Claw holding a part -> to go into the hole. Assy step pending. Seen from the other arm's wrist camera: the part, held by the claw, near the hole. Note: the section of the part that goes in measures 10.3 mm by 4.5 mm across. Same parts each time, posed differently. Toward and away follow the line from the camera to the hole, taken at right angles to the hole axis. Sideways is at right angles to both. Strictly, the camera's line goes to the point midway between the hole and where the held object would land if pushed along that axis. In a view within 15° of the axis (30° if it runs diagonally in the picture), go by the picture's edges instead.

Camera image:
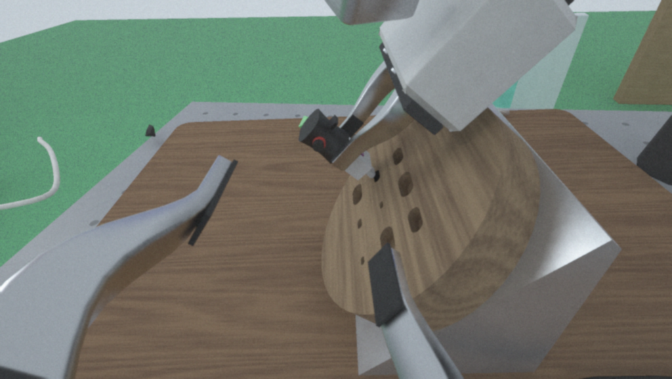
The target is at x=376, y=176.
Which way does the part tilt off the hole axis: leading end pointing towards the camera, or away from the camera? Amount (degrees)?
Away, 3°
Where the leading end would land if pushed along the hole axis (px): x=374, y=174
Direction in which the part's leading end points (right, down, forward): [0.75, 0.51, 0.43]

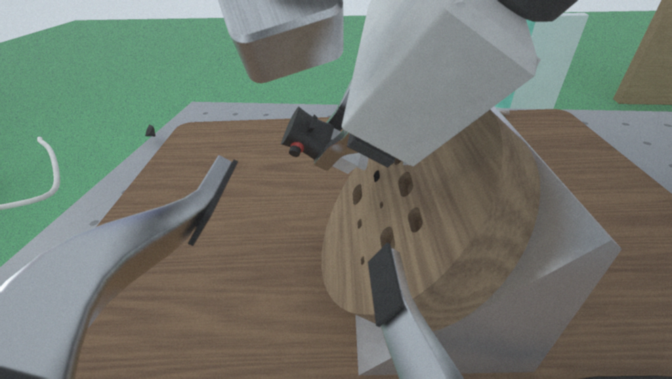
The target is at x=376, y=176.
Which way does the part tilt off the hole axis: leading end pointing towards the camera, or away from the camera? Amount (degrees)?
Towards, 3°
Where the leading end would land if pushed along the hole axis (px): x=378, y=172
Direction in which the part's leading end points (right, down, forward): [0.86, 0.40, 0.32]

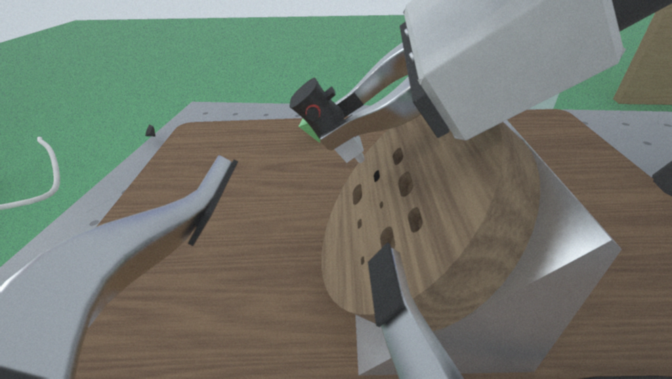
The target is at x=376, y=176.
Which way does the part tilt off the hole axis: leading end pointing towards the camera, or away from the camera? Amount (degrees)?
Away, 6°
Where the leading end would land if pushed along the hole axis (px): x=382, y=173
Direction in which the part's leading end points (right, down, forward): [0.62, 0.61, 0.49]

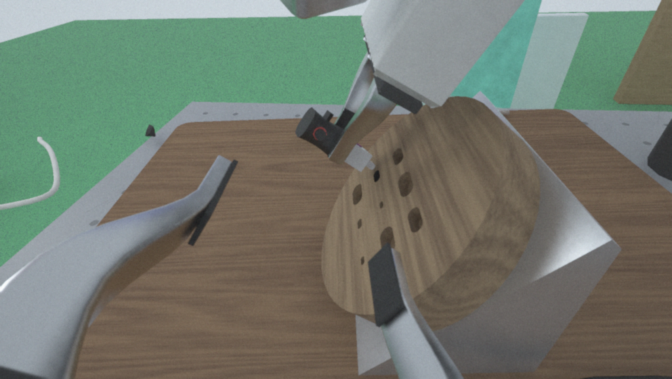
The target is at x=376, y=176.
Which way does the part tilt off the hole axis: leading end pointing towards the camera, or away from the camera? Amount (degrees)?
Away, 2°
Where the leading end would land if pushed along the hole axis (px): x=375, y=168
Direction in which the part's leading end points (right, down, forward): [0.79, 0.46, 0.41]

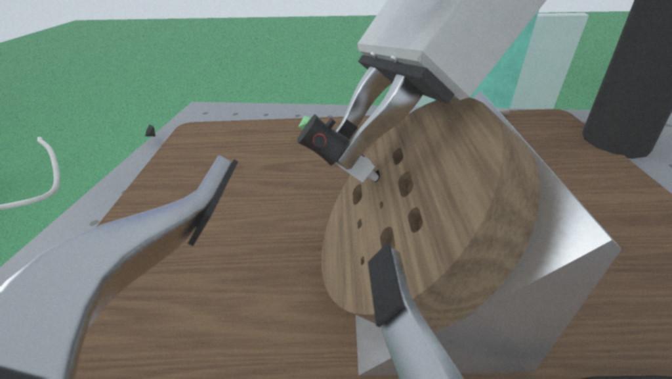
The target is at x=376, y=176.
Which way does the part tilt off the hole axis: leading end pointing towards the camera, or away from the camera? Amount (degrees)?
Towards, 5°
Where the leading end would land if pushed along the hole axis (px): x=377, y=178
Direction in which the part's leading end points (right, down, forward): [0.79, 0.53, 0.30]

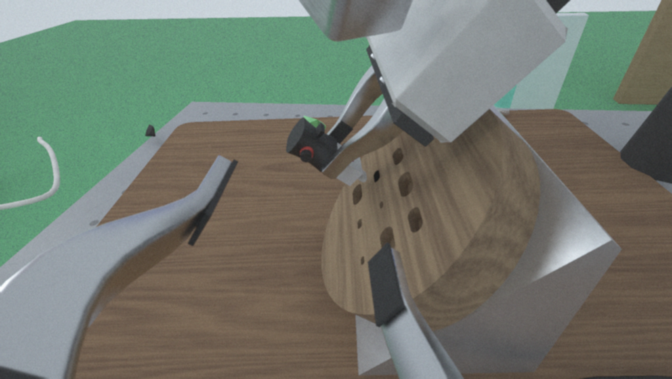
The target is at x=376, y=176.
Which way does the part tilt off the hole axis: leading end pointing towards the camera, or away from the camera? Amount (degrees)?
Away, 3°
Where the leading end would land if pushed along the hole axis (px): x=370, y=181
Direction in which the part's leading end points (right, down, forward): [0.78, 0.44, 0.43]

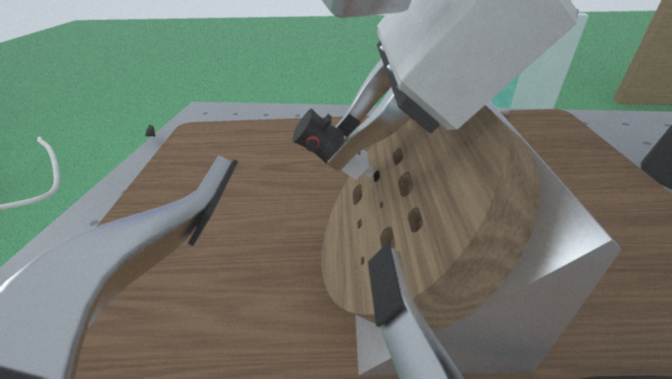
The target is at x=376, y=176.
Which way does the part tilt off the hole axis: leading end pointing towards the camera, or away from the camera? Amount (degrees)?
0°
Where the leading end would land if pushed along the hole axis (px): x=376, y=176
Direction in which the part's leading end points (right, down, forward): [0.78, 0.49, 0.38]

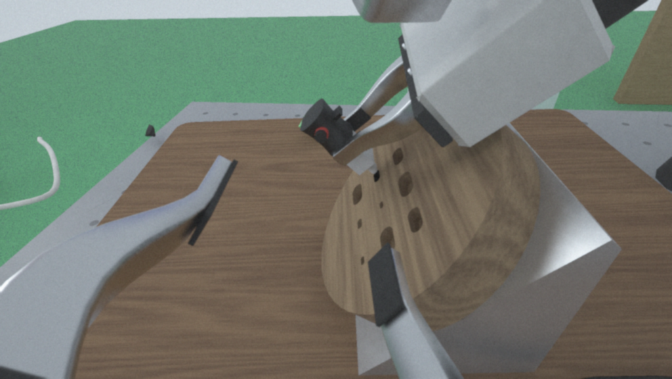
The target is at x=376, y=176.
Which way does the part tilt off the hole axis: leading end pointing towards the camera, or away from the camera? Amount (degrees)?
Away, 3°
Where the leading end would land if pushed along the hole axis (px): x=380, y=172
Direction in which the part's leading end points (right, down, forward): [0.71, 0.55, 0.44]
